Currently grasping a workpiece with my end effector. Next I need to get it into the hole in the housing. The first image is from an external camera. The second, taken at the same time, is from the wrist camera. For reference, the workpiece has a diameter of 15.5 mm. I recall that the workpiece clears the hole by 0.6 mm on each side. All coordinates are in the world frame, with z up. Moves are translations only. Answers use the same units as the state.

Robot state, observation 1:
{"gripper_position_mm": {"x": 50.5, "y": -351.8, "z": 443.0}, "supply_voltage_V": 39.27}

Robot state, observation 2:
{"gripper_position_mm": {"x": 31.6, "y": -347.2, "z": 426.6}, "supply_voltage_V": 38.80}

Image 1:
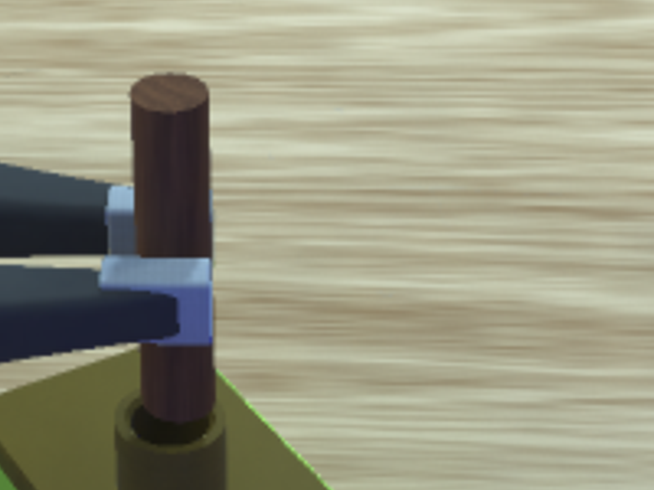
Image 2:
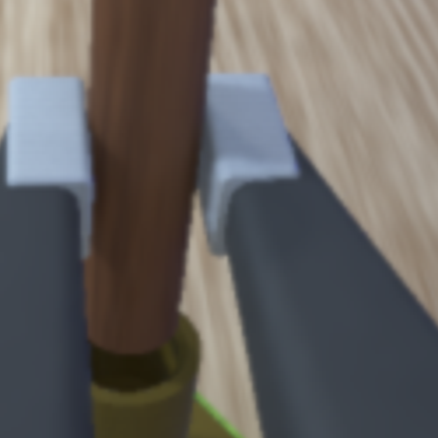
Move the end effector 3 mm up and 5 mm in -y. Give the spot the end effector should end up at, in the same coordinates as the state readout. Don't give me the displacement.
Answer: {"x": 31.6, "y": -352.2, "z": 429.6}

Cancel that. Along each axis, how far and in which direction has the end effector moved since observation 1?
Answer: {"x": -18.9, "y": 4.6, "z": -16.4}

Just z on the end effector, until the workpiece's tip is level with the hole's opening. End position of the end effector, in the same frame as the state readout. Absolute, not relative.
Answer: {"x": 31.6, "y": -347.2, "z": 421.6}

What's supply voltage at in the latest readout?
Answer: 38.80 V
